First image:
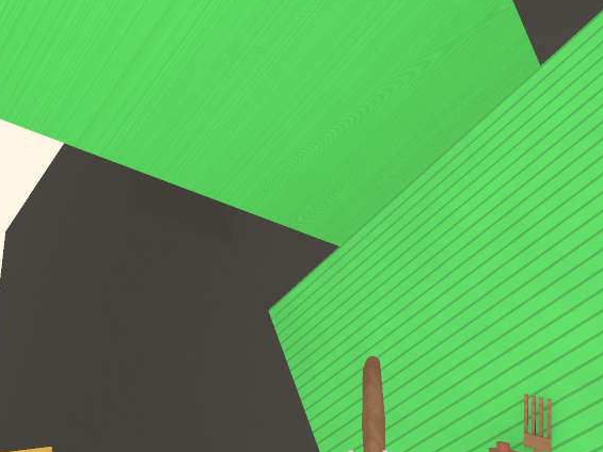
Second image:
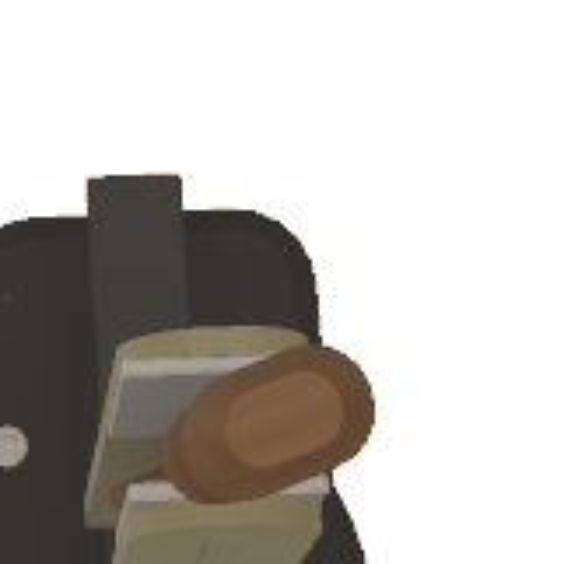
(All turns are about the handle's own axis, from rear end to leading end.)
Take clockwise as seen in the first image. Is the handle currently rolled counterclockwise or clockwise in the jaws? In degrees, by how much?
Clockwise, 19°
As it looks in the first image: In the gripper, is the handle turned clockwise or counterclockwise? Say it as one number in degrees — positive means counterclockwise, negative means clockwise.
-19
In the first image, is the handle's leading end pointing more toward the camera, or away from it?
Away
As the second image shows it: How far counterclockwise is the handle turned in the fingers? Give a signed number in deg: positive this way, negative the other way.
19
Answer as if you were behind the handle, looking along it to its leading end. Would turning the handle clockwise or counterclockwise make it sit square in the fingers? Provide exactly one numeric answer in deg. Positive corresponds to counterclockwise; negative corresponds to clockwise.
19
